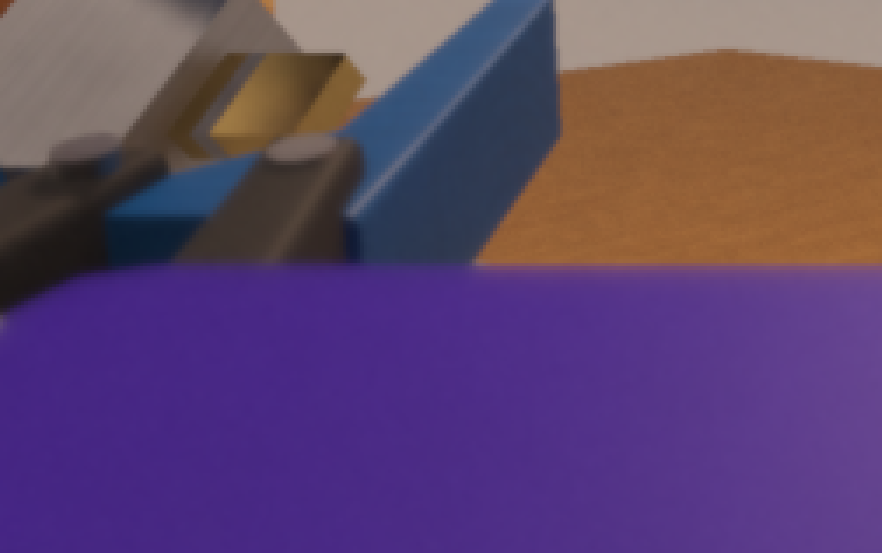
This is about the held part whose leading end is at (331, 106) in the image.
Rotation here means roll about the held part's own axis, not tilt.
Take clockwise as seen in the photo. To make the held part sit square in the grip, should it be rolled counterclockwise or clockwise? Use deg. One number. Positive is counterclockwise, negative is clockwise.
-19
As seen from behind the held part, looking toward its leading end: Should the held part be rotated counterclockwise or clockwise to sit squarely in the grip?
Counterclockwise
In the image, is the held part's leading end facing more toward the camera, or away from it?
Toward
